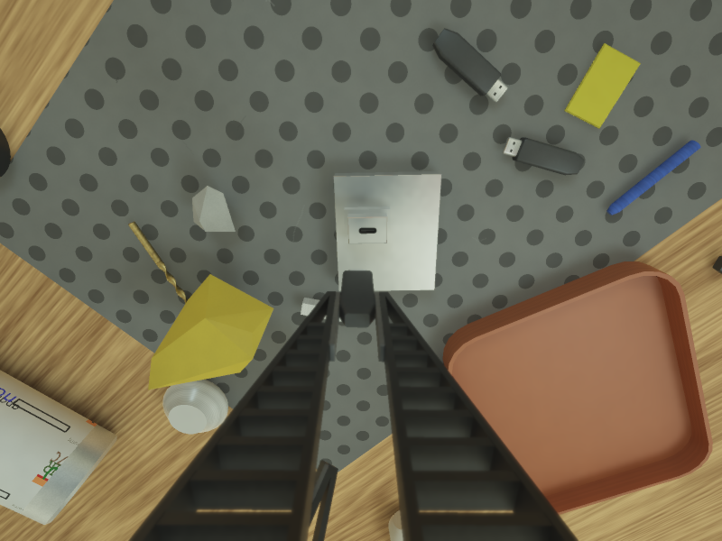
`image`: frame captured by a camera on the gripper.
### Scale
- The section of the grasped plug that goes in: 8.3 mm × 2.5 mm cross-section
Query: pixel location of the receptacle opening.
(367, 230)
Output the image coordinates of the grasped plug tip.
(357, 271)
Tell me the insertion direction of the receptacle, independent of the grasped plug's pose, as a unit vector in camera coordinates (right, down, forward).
[0.01, -0.38, 0.93]
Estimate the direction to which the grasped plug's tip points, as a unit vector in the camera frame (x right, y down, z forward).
[-0.01, -0.37, 0.93]
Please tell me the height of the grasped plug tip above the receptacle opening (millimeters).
33
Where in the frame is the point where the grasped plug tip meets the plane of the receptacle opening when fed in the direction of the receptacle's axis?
(358, 246)
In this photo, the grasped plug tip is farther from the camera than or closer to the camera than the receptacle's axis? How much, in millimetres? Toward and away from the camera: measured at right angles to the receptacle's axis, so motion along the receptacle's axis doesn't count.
8 mm farther
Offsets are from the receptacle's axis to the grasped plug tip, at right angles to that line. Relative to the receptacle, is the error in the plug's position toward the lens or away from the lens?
Away from the lens
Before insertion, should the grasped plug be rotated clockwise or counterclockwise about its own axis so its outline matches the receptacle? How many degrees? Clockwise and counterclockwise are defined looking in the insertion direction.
2° counterclockwise
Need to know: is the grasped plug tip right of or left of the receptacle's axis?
Left
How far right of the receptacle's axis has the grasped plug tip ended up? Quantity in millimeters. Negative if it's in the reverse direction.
-4
